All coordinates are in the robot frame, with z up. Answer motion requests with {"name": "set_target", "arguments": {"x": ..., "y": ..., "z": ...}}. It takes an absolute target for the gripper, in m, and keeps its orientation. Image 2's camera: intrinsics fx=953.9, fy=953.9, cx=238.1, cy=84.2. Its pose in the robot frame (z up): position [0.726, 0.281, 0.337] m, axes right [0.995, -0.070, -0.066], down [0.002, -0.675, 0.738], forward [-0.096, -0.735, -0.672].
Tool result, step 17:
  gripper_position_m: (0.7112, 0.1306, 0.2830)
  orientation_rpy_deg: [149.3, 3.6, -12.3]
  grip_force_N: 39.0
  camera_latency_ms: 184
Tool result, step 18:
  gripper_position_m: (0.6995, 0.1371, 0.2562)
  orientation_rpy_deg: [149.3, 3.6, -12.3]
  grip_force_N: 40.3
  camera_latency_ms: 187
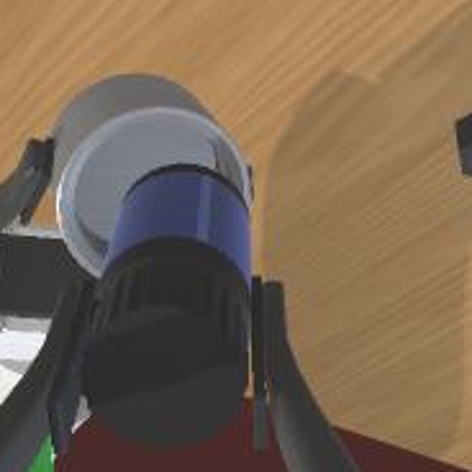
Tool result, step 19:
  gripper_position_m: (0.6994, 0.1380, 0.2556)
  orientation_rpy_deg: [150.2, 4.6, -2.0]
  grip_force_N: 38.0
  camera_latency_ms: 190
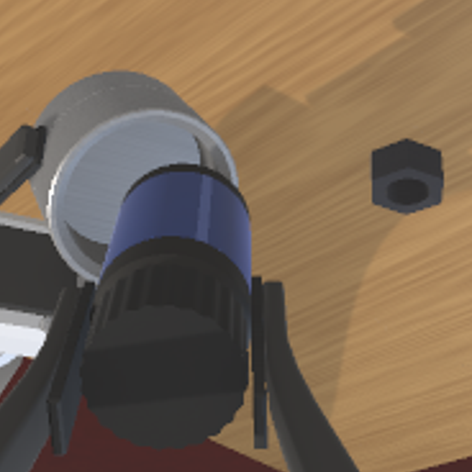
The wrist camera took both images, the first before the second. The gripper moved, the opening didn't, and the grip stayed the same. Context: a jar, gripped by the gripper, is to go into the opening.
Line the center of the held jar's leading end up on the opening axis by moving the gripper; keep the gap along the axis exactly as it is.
{"name": "set_target", "arguments": {"x": 0.6937, "y": 0.1420, "z": 0.2565}}
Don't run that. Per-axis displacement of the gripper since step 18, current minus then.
(-0.0001, 0.0009, -0.0006)
